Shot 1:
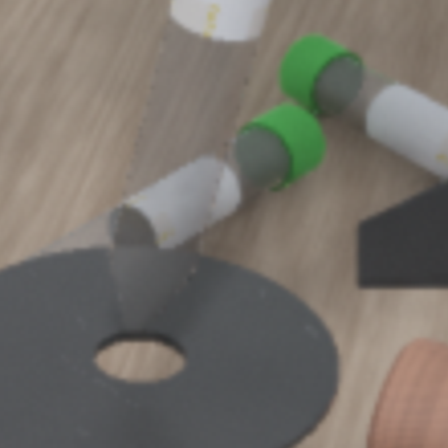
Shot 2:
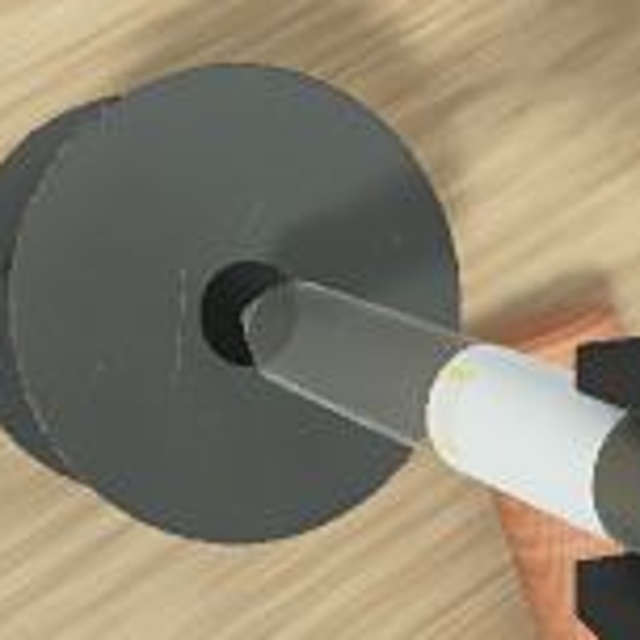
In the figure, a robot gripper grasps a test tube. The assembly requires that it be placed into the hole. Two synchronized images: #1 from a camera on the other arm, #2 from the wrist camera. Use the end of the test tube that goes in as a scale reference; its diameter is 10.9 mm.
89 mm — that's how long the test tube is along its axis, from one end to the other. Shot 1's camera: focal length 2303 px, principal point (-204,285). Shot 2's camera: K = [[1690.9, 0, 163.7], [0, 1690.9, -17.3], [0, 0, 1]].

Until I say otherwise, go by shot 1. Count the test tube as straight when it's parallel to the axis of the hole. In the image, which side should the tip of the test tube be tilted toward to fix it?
Right

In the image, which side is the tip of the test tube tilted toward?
Left

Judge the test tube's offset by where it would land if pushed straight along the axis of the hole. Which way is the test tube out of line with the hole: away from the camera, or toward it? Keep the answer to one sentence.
It is out of line toward the camera.

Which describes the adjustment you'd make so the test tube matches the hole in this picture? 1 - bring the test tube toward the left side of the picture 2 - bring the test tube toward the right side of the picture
2

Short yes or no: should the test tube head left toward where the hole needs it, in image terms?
No
